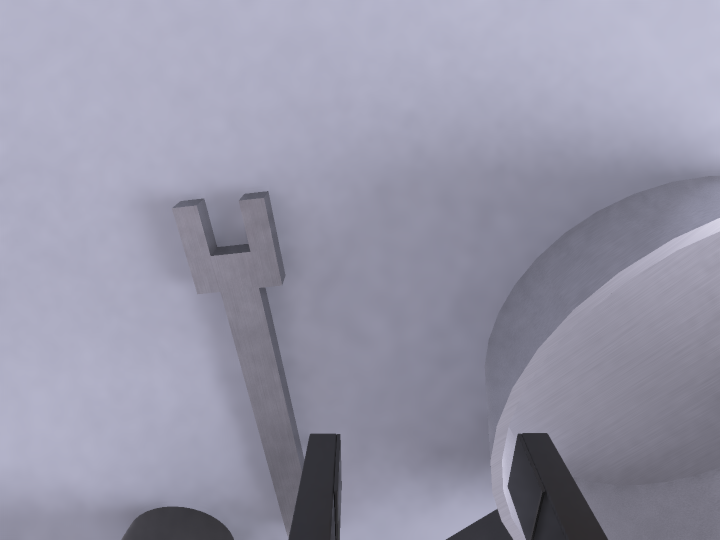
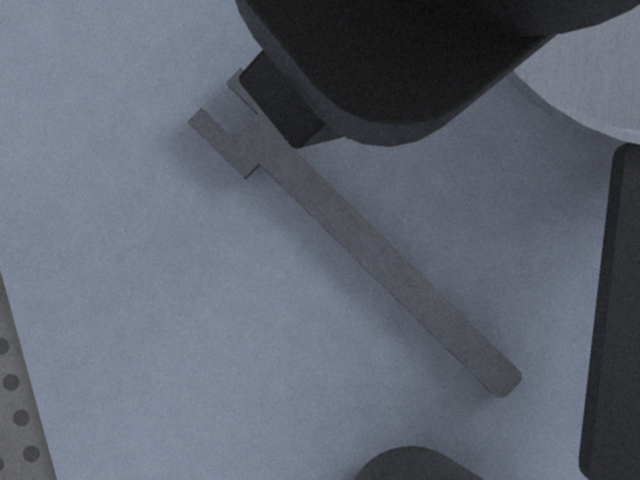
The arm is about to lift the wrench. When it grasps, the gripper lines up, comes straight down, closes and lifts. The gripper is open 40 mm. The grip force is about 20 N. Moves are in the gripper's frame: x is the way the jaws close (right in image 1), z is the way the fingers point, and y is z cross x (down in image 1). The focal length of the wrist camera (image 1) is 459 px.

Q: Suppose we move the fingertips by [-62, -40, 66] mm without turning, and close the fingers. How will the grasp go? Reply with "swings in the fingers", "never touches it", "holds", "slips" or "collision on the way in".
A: holds
